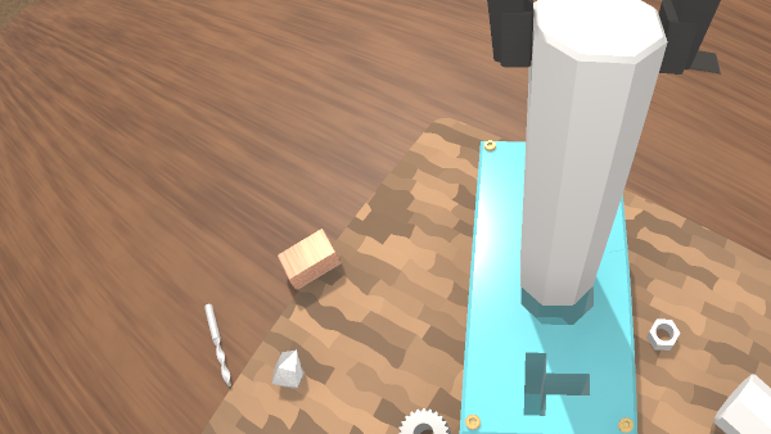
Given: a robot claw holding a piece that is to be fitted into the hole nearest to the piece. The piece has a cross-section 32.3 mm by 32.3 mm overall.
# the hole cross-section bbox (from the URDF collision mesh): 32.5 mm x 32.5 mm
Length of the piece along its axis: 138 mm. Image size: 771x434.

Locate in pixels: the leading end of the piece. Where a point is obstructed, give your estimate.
[556, 273]
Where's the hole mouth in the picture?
[557, 291]
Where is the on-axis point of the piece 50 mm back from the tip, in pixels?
[567, 212]
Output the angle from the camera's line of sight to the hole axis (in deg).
26°
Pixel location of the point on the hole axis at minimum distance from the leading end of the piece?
[557, 289]
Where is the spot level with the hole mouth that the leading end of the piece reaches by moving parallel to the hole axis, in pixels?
[555, 276]
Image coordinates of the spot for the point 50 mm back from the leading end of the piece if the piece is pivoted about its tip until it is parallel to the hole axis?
[564, 211]
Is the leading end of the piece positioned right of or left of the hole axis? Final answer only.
left
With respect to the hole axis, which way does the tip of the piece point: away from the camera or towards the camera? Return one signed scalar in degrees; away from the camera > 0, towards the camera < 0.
0
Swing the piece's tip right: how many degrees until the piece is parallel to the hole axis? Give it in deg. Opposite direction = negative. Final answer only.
1
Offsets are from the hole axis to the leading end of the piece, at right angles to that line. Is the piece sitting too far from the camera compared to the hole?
Yes
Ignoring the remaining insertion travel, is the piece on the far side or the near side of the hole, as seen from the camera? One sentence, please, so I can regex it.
It is on the far side.
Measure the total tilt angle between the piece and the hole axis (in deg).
1°
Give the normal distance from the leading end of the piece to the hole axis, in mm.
7.7 mm
